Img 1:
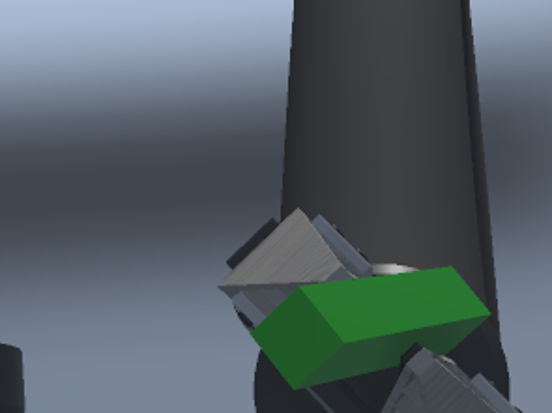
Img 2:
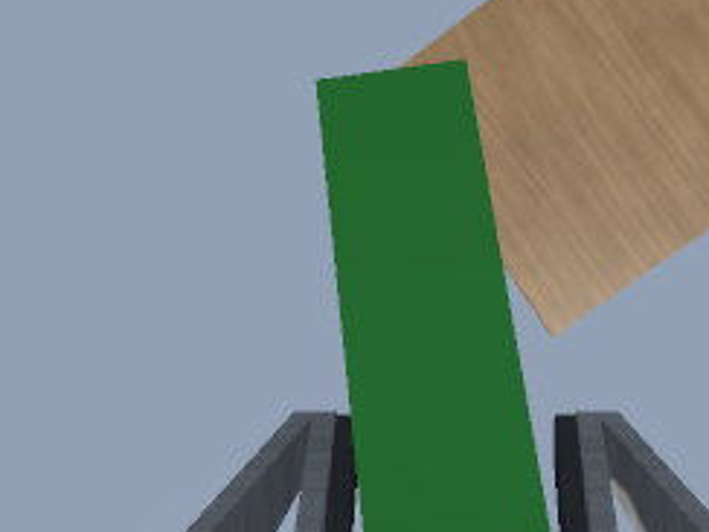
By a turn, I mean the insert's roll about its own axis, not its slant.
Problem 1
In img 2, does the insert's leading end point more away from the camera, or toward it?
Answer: away
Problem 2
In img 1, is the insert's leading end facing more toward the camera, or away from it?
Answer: toward
